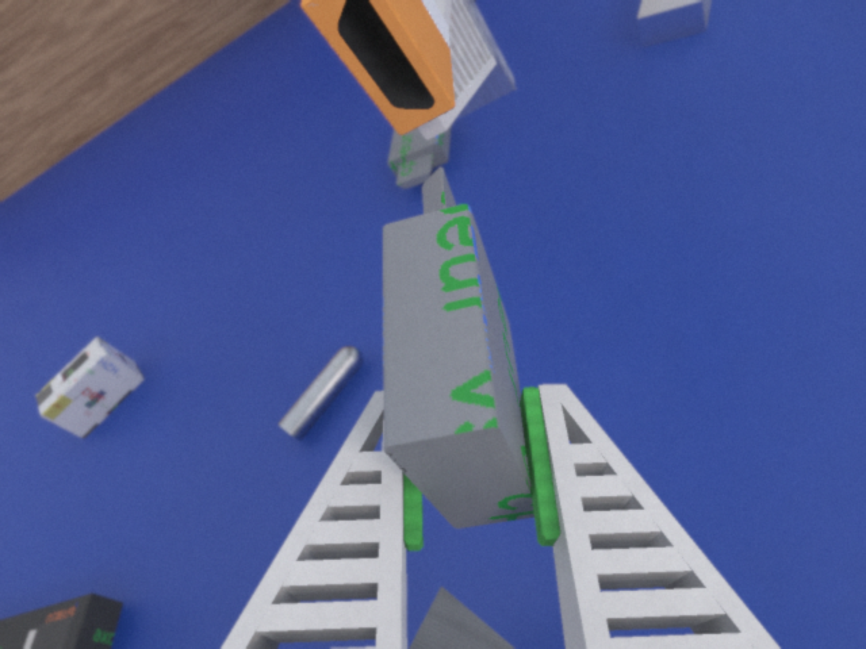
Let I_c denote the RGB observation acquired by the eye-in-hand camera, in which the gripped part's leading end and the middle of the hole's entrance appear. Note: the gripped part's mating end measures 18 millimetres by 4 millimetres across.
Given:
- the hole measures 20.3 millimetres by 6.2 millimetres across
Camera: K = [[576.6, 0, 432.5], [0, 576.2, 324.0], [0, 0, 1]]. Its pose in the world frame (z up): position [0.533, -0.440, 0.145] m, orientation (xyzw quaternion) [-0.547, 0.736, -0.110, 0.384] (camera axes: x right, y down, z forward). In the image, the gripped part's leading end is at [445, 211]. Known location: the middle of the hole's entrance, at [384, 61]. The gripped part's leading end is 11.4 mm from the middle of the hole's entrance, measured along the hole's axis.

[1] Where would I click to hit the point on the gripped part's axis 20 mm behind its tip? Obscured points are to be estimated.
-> [455, 309]
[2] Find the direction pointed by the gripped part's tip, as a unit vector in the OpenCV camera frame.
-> [-0.05, -0.80, 0.60]
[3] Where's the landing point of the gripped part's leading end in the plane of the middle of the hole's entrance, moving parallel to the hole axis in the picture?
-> [442, 164]
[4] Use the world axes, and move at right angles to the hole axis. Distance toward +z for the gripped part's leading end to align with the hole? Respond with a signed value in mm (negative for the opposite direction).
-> +21
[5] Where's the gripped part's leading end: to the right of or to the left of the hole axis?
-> right
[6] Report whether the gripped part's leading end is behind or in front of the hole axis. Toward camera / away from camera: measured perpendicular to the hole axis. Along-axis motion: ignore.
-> behind
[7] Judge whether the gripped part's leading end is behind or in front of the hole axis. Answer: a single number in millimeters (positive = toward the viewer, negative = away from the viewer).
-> -19
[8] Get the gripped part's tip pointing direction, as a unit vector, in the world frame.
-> [0.99, -0.10, 0.08]
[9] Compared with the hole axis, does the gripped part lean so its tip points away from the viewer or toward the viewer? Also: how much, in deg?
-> away, 2°
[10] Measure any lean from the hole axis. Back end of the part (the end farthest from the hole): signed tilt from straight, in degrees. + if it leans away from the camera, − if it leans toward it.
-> -2°
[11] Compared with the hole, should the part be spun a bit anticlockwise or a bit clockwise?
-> anticlockwise
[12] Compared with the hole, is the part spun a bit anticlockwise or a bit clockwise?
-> clockwise
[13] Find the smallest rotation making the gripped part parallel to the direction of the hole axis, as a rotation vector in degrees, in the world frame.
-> [0, -1, -2]
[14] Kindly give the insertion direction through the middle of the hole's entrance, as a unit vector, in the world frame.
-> [0.99, -0.13, 0.10]
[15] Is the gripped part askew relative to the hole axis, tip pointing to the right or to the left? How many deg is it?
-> left, 1°
